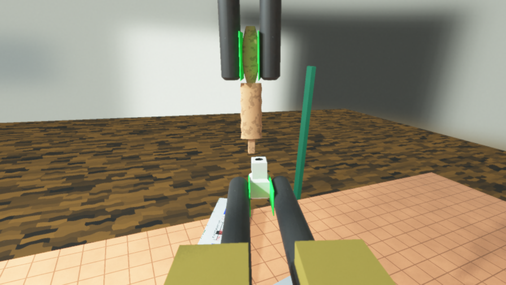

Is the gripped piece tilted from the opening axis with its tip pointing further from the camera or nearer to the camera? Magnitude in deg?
nearer, 7 degrees
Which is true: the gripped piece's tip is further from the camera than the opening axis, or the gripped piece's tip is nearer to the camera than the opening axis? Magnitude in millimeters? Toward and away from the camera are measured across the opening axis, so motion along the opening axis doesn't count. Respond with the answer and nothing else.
further, 10 mm
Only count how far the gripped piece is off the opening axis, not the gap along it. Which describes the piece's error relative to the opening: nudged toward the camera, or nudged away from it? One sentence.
It's nudged away from the camera.
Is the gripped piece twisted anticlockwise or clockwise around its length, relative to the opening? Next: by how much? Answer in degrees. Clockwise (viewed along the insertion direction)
Unclear from this view: probably between 55 degrees clockwise and 10 degrees anticlockwise. A closer look or another angle would help.
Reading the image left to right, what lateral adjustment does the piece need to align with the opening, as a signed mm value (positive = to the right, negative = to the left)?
+4 mm
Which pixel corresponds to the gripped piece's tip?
[251, 153]
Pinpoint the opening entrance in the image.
[259, 159]
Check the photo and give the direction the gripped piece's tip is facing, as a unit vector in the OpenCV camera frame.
[0.01, 0.98, 0.21]
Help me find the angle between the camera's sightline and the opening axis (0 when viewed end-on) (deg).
68 degrees
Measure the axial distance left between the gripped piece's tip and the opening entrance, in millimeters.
0 mm
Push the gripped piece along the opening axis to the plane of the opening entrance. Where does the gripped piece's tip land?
[251, 153]
